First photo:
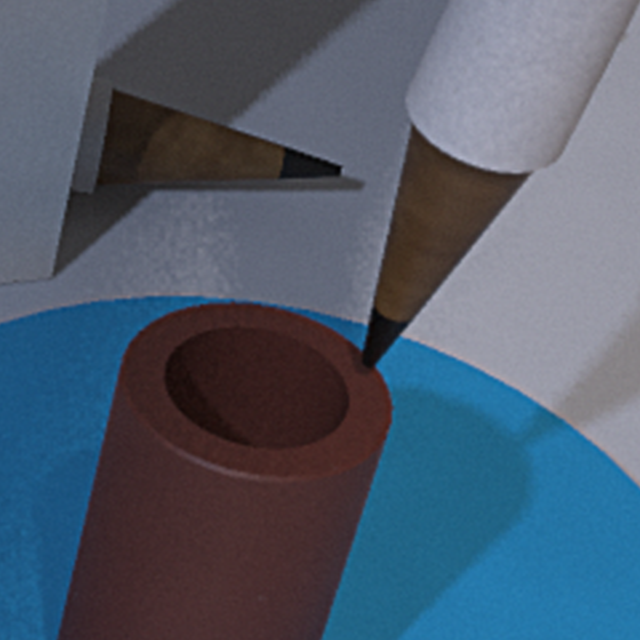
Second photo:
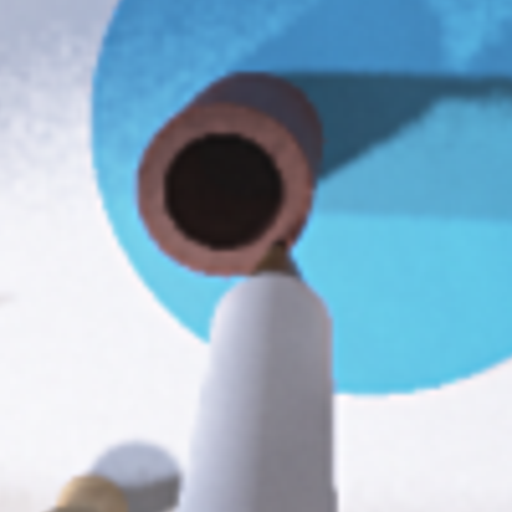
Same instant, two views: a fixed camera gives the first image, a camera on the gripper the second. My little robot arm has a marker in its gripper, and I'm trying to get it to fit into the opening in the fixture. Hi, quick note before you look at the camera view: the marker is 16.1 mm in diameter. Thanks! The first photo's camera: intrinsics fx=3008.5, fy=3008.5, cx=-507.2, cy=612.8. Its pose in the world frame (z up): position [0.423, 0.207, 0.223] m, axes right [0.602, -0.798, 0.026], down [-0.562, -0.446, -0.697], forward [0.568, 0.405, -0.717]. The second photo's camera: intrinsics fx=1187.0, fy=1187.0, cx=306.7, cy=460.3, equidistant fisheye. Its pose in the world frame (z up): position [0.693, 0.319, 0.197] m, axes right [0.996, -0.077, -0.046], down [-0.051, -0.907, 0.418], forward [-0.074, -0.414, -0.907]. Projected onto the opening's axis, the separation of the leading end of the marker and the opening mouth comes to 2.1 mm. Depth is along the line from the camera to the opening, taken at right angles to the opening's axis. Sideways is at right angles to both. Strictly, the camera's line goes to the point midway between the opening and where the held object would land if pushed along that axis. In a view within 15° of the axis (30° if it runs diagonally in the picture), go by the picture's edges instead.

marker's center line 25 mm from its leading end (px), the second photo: x=274, y=304
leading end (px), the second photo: x=280, y=242
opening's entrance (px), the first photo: x=256, y=386

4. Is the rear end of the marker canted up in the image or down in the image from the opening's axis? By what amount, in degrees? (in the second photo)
6° down

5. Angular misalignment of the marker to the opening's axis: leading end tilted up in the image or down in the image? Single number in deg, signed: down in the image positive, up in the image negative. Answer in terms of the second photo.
-6
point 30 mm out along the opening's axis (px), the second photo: x=198, y=237
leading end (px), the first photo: x=368, y=362

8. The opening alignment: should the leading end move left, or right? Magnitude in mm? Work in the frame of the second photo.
9 mm left

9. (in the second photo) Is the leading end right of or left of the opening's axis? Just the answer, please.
right
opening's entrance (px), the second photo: x=223, y=192
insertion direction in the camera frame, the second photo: [0.05, -0.42, 0.91]
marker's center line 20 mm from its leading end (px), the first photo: x=436, y=221
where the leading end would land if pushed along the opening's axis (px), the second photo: x=280, y=239
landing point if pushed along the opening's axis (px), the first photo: x=363, y=377

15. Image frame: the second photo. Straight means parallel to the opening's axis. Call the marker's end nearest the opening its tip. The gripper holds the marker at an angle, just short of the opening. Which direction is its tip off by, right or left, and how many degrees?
Left, 2 degrees

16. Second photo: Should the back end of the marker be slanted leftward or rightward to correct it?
It should be slanted leftward.
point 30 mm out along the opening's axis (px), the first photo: x=319, y=159

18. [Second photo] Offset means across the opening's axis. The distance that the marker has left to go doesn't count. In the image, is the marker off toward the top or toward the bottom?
Bottom

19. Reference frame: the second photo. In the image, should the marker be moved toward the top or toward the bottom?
Top
